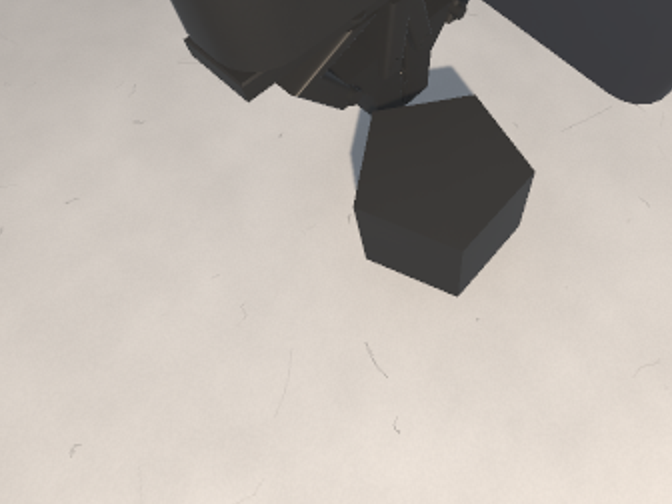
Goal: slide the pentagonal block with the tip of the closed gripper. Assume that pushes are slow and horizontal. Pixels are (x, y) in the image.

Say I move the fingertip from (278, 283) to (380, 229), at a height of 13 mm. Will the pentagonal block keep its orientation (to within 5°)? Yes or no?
Yes
